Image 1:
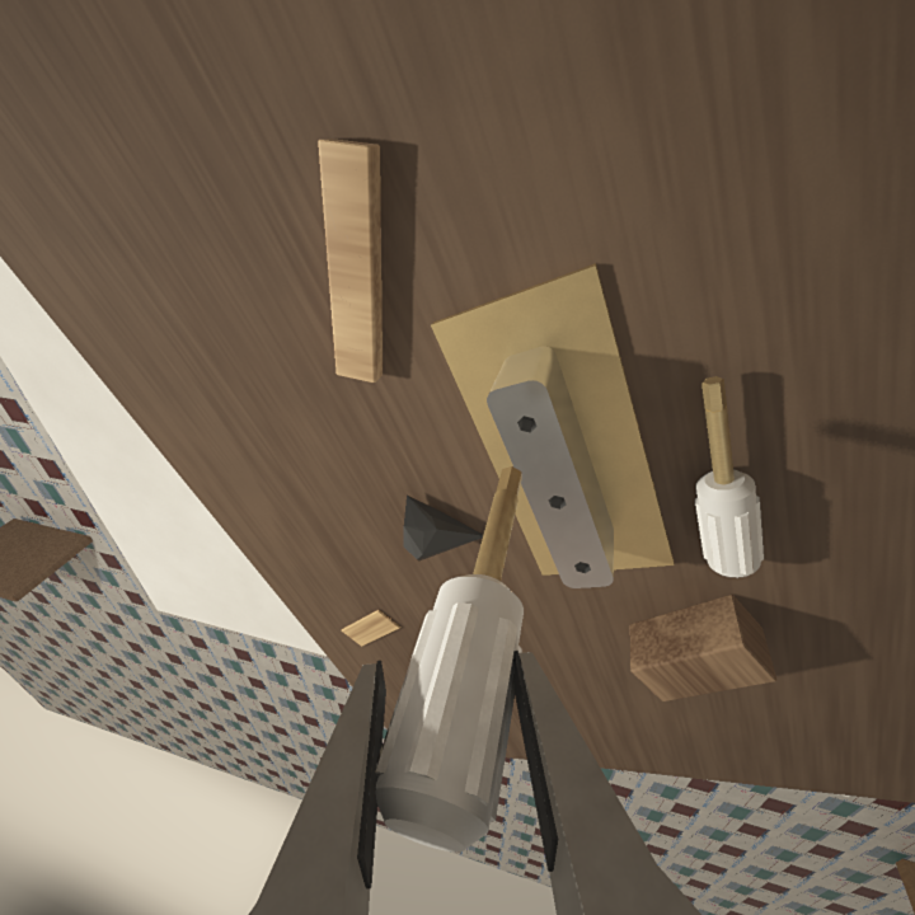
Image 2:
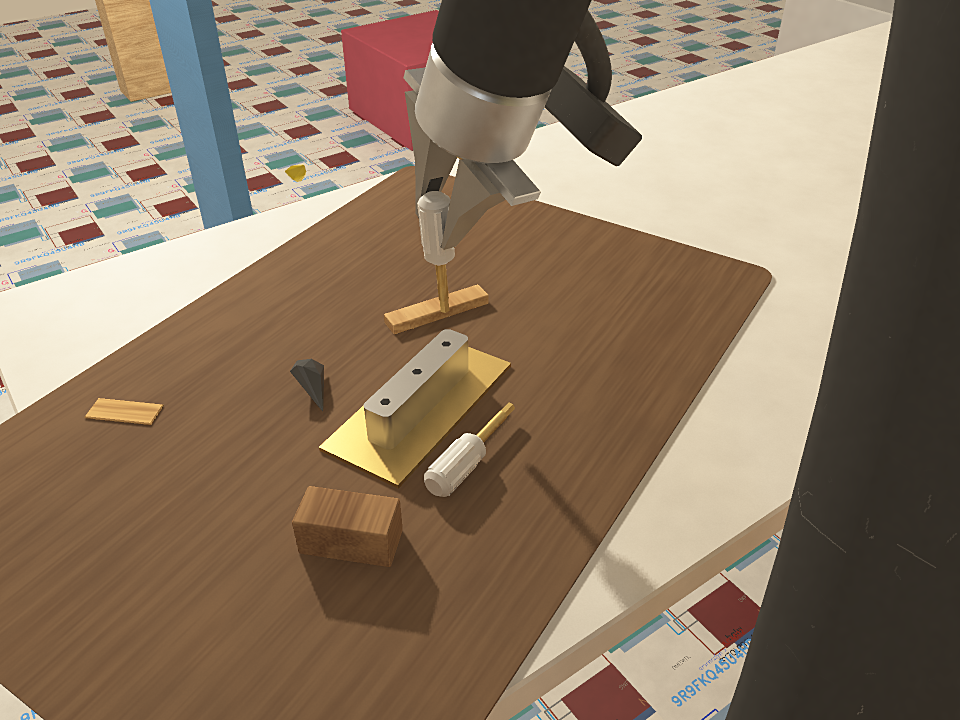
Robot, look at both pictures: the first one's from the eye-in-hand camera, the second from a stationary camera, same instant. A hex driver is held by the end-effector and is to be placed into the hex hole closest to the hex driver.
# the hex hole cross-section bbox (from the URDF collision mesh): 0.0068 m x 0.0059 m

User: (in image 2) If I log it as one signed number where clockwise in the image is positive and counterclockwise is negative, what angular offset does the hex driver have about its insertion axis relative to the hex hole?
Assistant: 22°
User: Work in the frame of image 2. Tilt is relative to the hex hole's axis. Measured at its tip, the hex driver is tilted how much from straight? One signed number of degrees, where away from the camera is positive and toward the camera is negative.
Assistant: +3°
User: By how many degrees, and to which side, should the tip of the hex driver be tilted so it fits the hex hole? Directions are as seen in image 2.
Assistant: 3° to the left
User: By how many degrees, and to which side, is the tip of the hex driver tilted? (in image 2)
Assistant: 3° to the right
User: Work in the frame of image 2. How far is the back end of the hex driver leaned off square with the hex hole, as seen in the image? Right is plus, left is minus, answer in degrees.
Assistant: -3°
